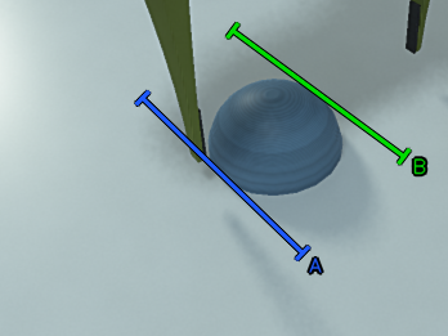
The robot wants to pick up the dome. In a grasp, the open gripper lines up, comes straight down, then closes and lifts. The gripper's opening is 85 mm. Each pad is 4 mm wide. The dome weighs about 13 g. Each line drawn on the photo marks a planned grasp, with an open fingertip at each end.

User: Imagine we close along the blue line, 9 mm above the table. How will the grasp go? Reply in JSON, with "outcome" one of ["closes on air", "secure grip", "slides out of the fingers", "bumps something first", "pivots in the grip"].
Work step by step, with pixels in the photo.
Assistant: Open fingertips: (142, 98) and (302, 253)
Way in: clear.
Between the pads: nothing. They close 4 mm to the side of it.
Answer: {"outcome": "closes on air"}
